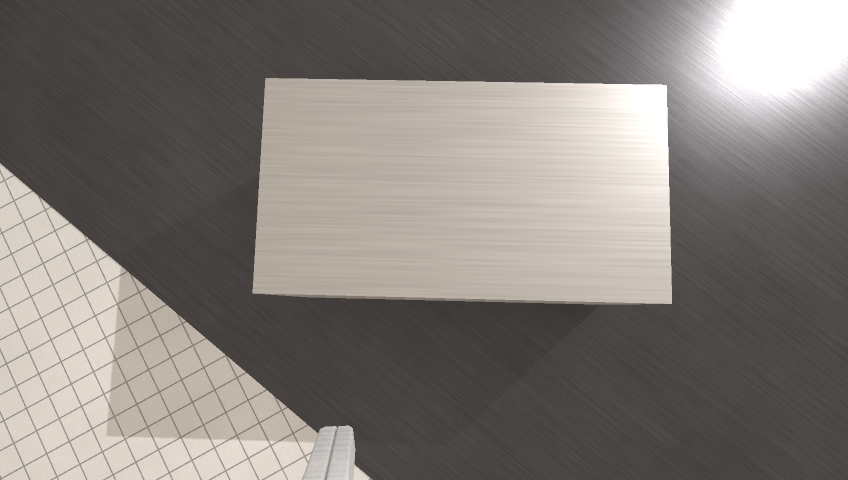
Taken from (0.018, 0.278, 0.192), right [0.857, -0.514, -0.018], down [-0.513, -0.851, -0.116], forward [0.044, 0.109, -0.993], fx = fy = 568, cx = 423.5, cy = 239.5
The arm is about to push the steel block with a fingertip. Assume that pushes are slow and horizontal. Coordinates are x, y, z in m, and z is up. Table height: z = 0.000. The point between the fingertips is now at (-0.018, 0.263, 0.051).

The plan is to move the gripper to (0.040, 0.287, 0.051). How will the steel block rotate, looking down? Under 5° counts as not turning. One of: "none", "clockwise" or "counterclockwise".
counterclockwise

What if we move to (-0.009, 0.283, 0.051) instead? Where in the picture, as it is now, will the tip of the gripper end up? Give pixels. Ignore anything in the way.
(330, 346)
